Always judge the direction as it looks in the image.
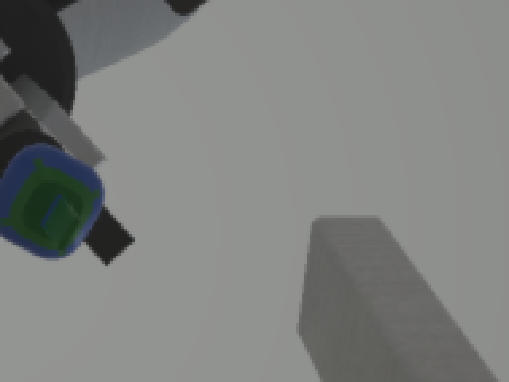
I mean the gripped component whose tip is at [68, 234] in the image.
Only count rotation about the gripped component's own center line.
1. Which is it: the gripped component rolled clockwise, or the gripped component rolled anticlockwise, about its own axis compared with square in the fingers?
anticlockwise
